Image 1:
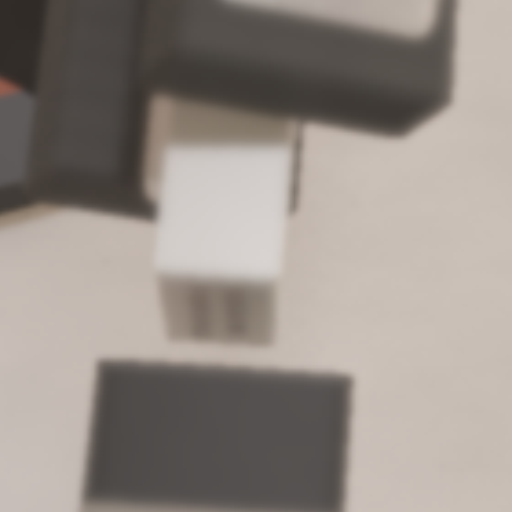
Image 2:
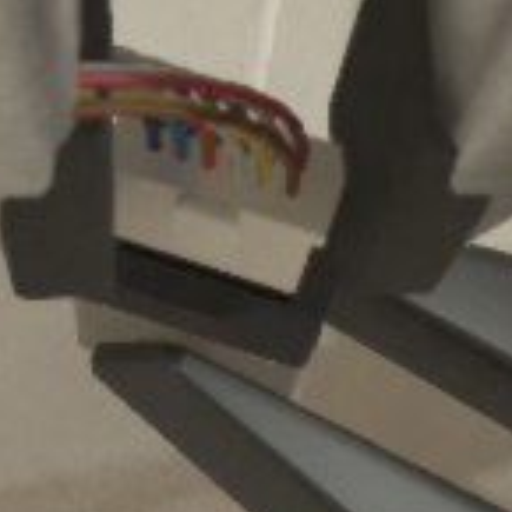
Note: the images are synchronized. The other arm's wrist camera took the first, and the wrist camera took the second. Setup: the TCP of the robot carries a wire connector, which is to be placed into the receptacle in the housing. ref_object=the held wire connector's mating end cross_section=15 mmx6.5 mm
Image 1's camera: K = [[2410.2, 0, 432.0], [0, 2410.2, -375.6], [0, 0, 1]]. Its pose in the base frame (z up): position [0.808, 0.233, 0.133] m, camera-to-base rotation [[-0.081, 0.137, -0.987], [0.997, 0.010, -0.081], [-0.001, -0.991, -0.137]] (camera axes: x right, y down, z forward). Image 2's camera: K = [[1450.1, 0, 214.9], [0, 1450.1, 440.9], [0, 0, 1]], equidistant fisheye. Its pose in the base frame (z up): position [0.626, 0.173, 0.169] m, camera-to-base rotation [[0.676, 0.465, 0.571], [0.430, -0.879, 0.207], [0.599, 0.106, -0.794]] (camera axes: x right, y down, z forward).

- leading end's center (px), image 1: (218, 313)
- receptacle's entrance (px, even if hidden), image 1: (227, 410)
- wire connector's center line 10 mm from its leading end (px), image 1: (234, 137)
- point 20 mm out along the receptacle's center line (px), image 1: (259, 57)
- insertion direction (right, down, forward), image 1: [-0.05, 0.87, -0.50]
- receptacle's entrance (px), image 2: (214, 238)
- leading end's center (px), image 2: (215, 228)
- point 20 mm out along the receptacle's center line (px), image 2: (229, 141)
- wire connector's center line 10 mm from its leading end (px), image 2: (223, 180)
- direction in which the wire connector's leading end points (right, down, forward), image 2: [-0.06, 0.20, 0.98]
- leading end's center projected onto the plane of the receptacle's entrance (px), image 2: (211, 249)
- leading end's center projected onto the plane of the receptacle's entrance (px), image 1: (209, 409)

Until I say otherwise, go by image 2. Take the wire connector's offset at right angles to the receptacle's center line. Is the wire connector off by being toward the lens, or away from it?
Toward the lens, 1 mm.

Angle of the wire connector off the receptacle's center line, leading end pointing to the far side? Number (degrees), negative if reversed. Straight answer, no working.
0

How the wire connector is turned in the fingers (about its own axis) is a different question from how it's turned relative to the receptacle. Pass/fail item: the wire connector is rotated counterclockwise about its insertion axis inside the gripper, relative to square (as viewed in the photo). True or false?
False
